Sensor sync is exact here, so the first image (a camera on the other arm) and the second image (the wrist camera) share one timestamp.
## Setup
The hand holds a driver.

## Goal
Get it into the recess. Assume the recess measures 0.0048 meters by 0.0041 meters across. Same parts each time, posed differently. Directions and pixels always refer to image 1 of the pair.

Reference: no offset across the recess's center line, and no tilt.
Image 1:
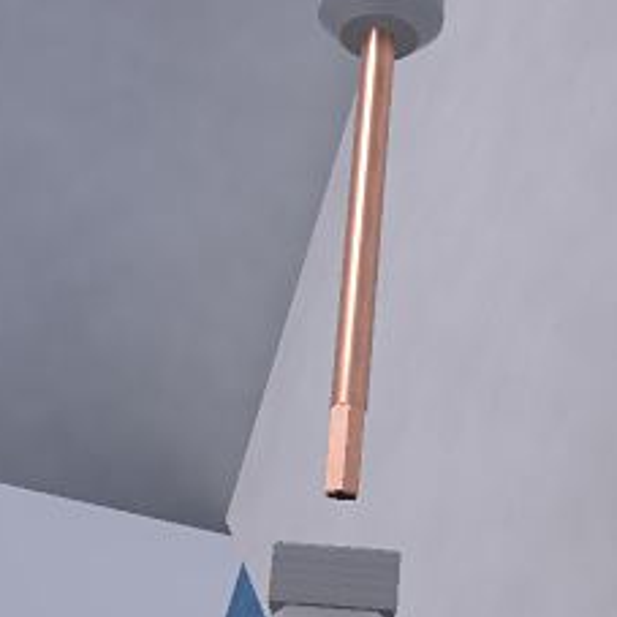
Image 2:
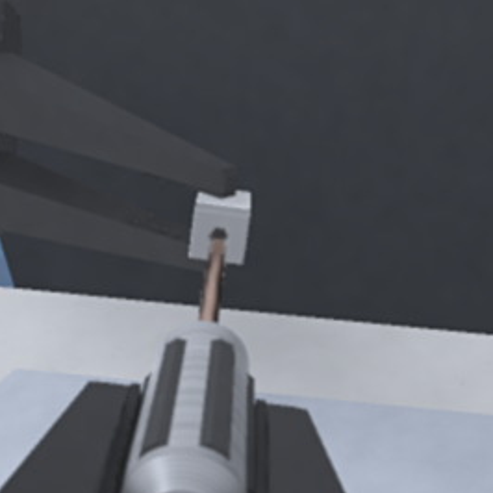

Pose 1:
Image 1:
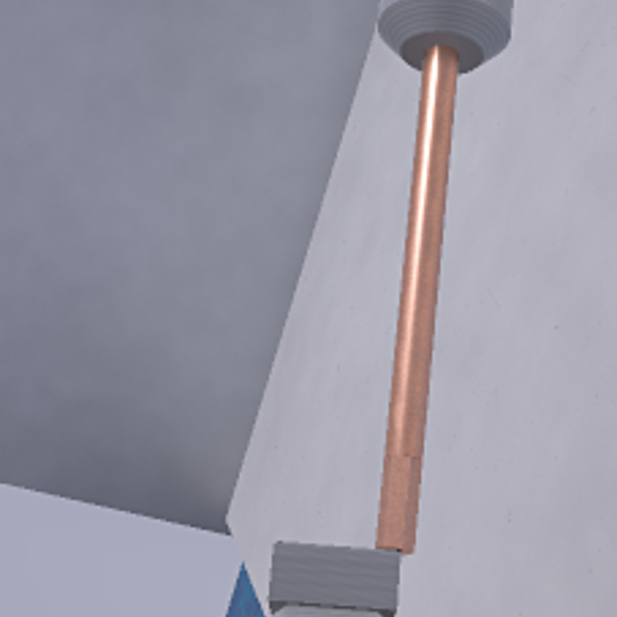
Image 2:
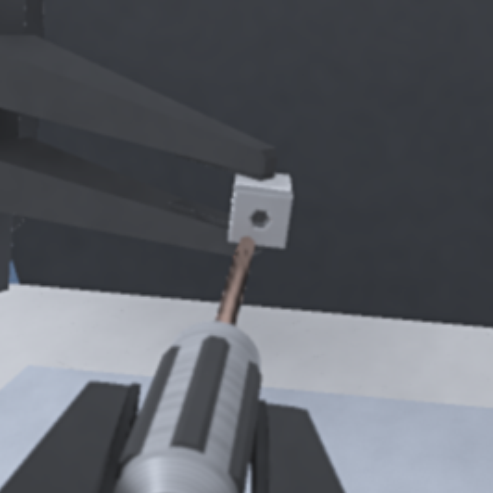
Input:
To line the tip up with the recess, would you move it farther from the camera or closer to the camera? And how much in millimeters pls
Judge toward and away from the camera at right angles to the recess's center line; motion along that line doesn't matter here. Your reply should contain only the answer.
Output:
2.2 mm farther

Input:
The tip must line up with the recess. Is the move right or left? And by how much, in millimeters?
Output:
6.1 mm left

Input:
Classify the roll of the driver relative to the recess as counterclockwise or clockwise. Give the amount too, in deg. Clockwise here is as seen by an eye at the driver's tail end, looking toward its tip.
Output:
19.6° counterclockwise

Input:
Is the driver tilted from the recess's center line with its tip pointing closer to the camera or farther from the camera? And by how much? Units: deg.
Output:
4.4° farther

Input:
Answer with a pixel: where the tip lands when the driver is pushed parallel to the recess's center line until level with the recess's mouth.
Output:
[394, 558]

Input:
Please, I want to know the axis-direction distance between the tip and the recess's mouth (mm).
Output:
0.6

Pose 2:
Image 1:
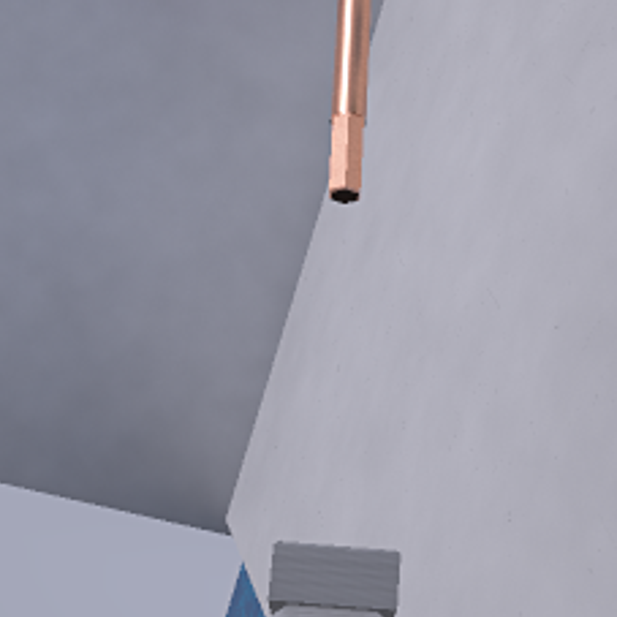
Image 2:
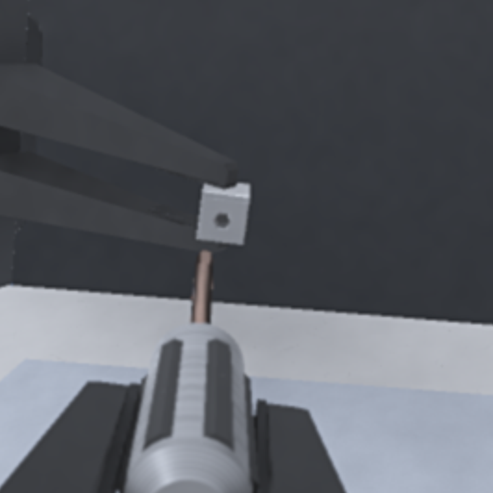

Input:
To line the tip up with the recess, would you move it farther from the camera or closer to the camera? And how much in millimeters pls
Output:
3.4 mm farther

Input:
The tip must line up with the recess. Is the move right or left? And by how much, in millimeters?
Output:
2.5 mm right

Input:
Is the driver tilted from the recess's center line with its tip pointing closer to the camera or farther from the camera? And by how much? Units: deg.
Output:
1.3° closer

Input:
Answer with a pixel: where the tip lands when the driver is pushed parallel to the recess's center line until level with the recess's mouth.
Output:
[313, 549]

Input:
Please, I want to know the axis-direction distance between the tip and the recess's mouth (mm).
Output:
41.3

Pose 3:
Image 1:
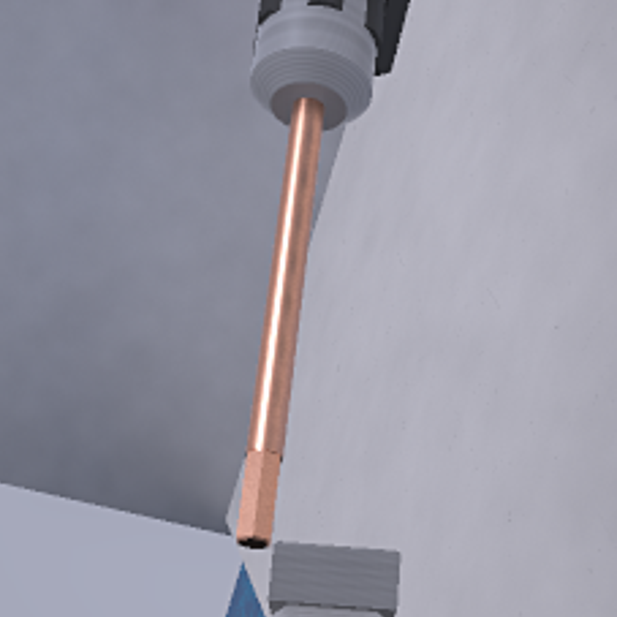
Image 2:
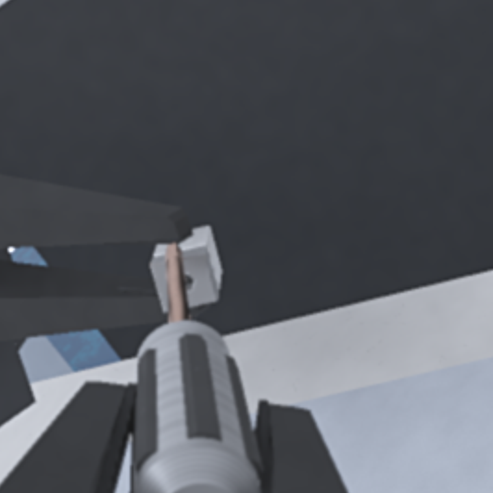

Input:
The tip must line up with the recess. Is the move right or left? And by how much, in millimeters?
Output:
8.9 mm right

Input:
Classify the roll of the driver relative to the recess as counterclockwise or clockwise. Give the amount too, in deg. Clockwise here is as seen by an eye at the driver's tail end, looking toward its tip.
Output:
0.0°

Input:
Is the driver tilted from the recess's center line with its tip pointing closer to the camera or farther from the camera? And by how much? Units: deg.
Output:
7.1° closer

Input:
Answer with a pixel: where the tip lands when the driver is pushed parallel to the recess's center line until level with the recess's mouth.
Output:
[252, 551]

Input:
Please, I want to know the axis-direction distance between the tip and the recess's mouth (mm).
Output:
0.8

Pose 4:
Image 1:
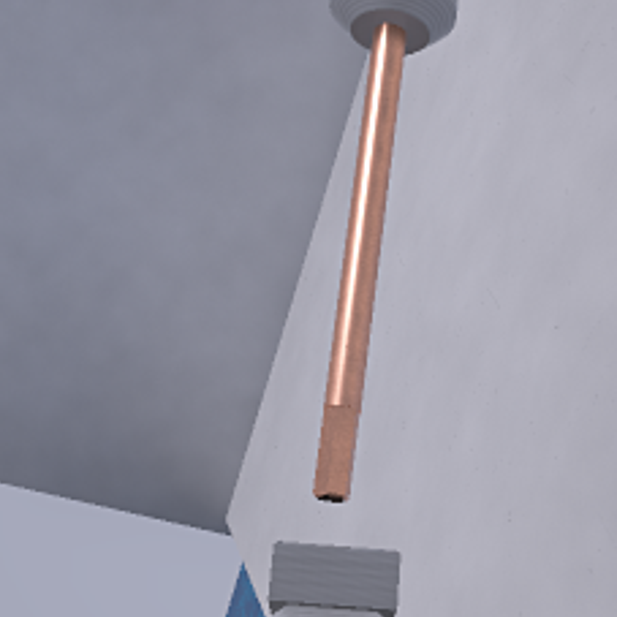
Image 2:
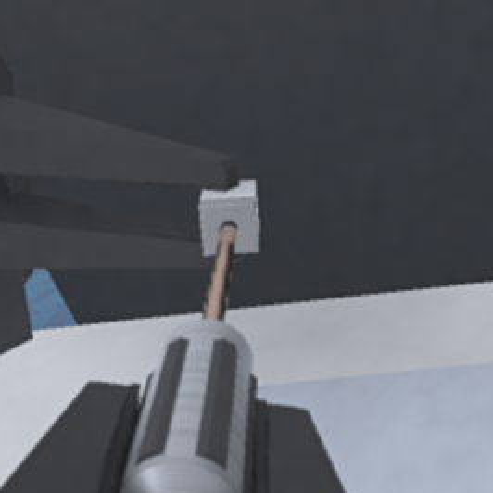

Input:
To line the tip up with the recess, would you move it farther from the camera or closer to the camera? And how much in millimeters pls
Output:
0.1 mm closer

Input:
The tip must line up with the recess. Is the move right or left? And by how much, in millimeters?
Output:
1.1 mm right

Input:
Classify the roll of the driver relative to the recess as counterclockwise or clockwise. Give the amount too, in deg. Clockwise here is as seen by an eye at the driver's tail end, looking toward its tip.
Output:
12.3° clockwise

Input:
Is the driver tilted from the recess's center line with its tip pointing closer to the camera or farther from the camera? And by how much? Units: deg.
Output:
1.9° farther

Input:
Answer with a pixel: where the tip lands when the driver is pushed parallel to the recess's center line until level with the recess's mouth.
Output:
[325, 557]

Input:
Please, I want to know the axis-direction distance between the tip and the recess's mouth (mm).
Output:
6.4

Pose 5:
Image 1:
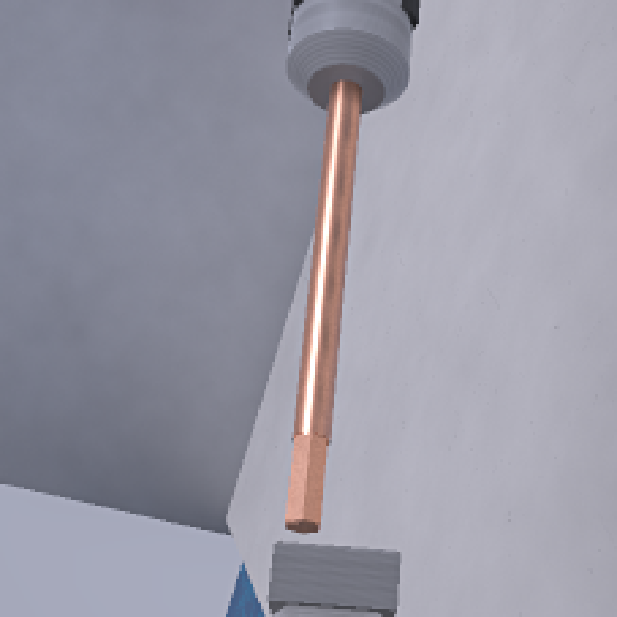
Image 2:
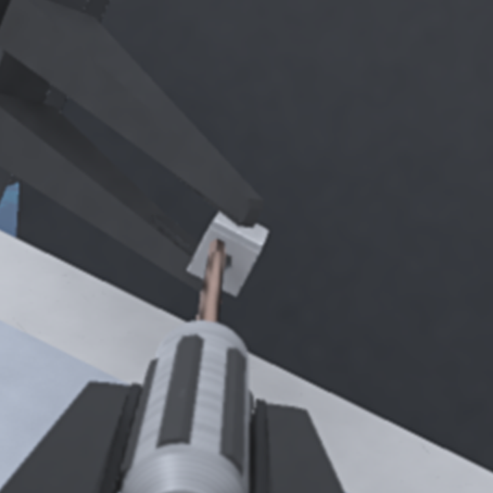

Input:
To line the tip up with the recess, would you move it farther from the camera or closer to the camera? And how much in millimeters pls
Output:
2.8 mm farther

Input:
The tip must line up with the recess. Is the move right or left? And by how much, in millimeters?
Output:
3.8 mm right

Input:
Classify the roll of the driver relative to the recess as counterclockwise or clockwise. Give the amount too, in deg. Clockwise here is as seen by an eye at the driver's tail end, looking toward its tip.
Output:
1.0° clockwise

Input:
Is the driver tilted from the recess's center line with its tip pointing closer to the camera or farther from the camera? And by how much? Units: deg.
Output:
7.3° closer

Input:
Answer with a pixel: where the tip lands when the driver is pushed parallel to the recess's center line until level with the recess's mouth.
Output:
[300, 550]

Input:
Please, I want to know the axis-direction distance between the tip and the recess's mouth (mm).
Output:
2.3
